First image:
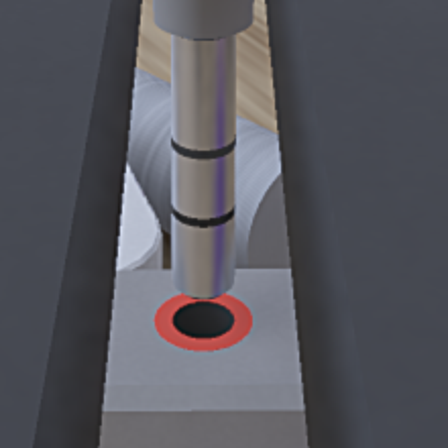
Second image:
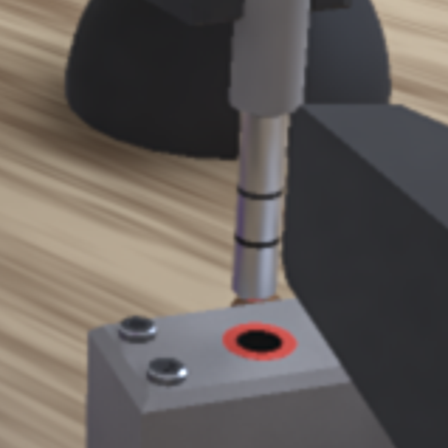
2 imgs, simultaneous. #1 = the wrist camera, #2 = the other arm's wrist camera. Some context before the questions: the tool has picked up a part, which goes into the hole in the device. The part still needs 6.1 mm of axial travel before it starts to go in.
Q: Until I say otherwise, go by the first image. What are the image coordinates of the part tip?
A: [203, 287]

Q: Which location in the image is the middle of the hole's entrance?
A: [203, 320]

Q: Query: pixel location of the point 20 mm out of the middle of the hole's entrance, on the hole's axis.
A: [203, 151]

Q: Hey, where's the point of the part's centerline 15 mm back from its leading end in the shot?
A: [203, 157]

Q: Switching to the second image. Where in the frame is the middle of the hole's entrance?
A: [259, 341]

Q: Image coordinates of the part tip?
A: [253, 294]

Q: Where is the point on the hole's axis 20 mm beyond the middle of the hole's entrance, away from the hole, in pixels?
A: [267, 216]

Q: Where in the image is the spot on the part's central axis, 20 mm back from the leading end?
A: [261, 167]

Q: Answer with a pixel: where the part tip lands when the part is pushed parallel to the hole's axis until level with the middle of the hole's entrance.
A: [251, 330]

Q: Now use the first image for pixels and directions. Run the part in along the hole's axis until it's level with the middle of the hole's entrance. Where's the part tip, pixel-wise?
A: [203, 338]

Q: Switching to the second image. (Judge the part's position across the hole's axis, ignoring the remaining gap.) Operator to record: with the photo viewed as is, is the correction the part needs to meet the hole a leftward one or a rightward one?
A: Rightward

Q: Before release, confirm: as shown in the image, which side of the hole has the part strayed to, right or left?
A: Left

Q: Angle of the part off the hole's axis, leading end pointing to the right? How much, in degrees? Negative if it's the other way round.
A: 0

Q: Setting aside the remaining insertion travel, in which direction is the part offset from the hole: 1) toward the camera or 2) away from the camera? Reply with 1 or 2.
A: 2

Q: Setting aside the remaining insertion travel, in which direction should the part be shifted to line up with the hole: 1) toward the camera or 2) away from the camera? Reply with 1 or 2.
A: 1

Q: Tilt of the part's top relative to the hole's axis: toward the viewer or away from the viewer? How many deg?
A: 0°

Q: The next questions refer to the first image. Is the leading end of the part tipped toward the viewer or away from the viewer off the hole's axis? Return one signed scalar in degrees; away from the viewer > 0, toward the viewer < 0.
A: 0
